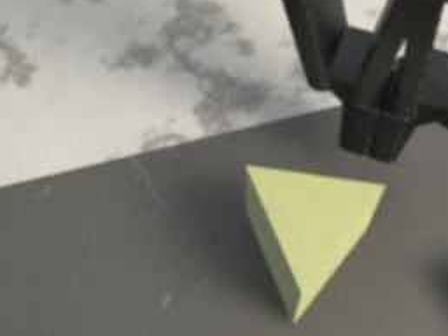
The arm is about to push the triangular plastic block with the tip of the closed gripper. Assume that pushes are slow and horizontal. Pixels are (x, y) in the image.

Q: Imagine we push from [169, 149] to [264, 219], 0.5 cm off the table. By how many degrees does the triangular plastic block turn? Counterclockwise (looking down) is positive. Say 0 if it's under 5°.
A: 0
